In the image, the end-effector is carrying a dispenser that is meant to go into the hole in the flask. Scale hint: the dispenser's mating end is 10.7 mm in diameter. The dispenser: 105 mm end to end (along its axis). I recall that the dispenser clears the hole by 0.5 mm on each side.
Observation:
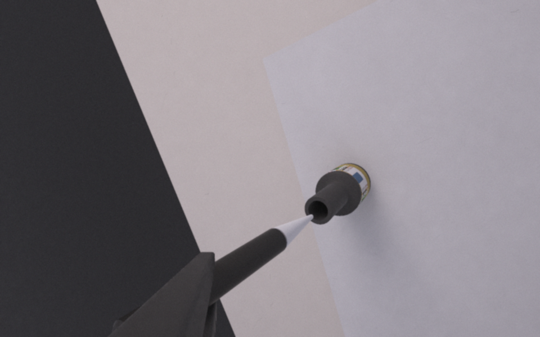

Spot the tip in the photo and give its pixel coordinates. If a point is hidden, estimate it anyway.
x=311, y=216
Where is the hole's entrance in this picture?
x=318, y=210
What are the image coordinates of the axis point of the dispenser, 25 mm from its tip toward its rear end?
x=286, y=232
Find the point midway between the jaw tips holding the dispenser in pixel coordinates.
x=209, y=282
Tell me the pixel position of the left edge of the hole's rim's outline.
x=308, y=209
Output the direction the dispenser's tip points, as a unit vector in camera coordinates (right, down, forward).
[0.57, -0.18, 0.80]
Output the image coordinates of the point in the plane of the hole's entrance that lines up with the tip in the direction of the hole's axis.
x=318, y=210
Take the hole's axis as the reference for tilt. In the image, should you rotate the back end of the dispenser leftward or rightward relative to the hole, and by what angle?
Rightward, 6.2°
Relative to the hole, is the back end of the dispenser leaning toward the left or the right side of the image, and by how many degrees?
Toward the left side, 6.2 degrees
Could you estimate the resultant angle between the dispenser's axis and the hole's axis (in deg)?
6.3 degrees
